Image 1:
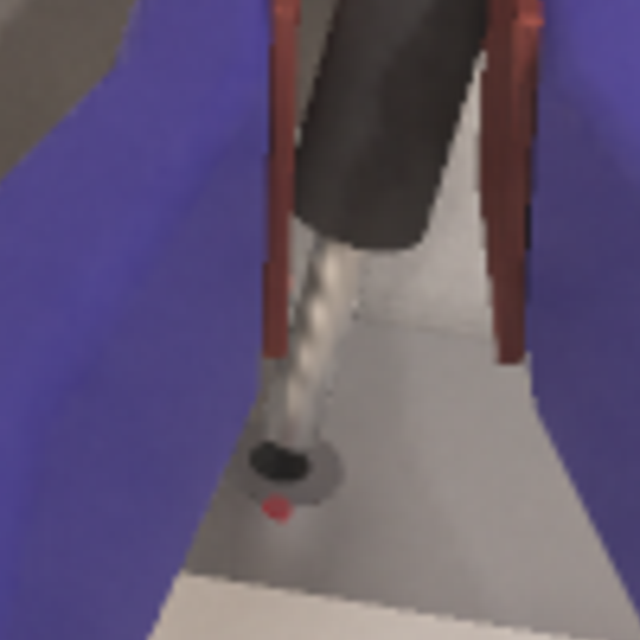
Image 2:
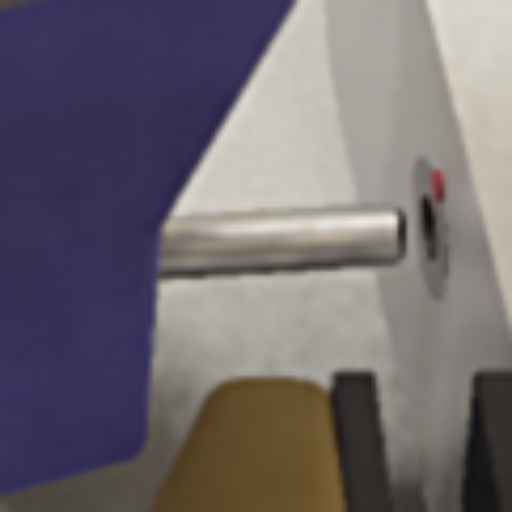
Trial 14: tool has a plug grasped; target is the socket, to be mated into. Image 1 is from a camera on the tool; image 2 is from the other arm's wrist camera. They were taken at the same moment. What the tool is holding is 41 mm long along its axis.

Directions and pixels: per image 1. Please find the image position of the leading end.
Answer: [286, 438]
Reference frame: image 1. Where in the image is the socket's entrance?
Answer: [279, 463]
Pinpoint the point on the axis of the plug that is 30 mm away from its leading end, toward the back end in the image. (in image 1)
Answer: [401, 50]
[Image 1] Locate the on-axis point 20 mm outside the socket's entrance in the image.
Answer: [332, 207]
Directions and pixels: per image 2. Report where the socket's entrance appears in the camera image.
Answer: [429, 228]
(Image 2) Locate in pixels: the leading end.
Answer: [403, 233]
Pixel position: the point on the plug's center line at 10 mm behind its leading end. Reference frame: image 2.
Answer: [243, 243]
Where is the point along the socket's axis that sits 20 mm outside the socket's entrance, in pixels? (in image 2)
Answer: [110, 265]
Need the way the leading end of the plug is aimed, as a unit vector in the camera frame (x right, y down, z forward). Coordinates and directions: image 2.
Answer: [1.00, -0.06, 0.02]
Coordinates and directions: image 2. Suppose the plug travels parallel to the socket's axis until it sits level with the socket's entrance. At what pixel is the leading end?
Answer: [427, 230]
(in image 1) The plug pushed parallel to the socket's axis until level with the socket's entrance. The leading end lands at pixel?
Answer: [283, 457]
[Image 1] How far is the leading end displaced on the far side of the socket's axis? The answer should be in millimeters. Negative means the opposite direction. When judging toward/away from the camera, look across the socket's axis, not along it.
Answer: 0.7
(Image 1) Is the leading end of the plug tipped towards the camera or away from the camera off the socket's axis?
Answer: Towards
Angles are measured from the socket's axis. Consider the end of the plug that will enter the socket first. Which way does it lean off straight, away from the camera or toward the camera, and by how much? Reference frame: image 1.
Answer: Toward the camera, 2°
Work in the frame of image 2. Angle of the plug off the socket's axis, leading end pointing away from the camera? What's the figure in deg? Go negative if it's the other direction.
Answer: -4
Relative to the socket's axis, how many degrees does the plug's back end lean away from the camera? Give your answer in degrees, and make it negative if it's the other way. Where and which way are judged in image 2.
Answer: 4
